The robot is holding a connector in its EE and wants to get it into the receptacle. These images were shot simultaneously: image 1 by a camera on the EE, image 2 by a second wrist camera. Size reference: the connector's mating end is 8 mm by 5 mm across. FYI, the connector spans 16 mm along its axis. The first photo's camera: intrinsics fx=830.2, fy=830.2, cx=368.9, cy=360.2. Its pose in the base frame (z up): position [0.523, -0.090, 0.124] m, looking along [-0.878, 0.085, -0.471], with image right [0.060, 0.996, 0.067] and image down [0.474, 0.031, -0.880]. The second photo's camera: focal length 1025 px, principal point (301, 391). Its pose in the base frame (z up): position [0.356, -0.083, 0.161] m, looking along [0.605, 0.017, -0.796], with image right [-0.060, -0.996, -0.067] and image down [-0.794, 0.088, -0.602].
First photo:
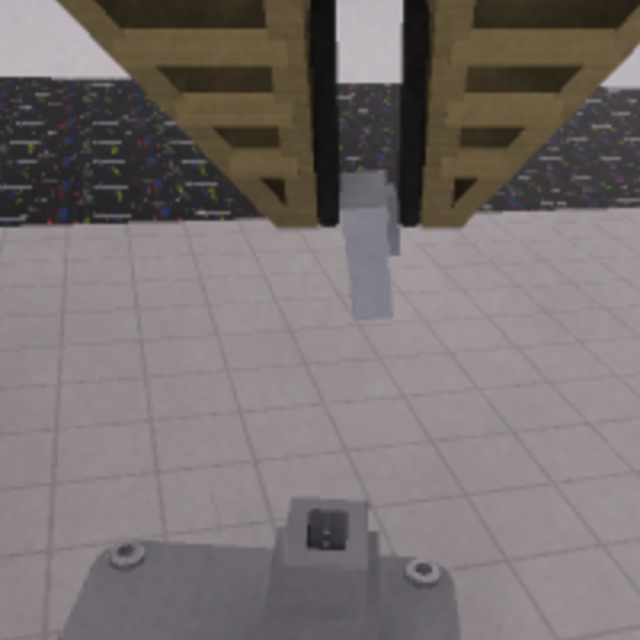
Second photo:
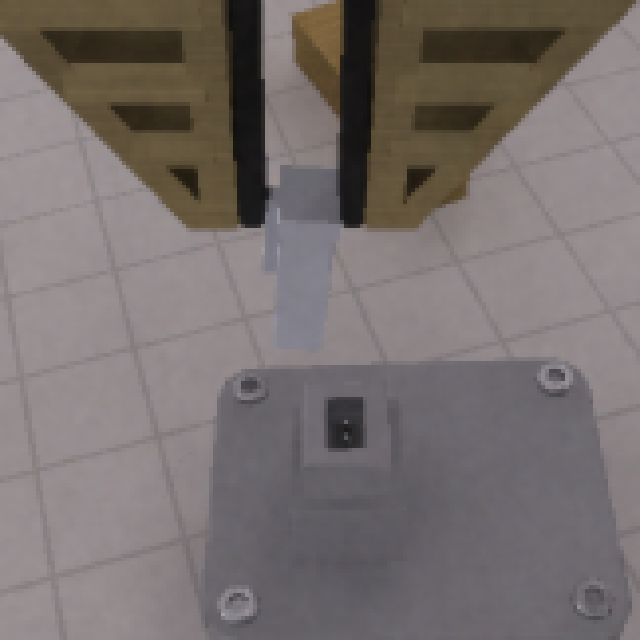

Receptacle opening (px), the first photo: (327, 529)
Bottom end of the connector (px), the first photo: (373, 303)
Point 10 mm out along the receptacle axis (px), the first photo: (330, 469)
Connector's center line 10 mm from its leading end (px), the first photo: (367, 235)
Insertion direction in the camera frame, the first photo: [-0.07, 0.88, 0.47]
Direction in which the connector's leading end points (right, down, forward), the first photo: [0.08, 0.78, 0.62]
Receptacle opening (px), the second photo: (345, 422)
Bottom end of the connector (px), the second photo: (297, 326)
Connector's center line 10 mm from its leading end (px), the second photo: (304, 247)
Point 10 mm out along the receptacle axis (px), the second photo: (342, 376)
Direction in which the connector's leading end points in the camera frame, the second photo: [-0.08, 0.73, 0.68]
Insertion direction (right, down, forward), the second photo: [0.07, 0.60, 0.80]
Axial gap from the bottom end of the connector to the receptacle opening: 30 mm
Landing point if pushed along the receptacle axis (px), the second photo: (314, 480)
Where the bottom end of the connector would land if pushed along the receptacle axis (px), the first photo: (358, 491)
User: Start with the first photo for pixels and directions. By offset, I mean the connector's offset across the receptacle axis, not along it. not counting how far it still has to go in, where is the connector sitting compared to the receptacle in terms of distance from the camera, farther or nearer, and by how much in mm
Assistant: farther, 9 mm
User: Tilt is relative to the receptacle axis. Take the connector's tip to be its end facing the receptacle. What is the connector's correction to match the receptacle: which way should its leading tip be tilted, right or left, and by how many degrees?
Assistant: Left, 8 degrees
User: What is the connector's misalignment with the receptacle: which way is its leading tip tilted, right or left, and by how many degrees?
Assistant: Right, 8 degrees
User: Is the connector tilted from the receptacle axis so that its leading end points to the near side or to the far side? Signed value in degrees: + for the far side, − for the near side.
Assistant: 10
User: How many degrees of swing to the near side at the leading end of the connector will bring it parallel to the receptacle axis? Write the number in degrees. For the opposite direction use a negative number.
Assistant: 10
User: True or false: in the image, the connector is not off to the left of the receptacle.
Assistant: True
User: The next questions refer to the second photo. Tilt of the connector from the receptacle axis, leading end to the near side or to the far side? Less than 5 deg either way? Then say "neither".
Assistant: Near side
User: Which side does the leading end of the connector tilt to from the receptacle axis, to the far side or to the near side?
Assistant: Near side
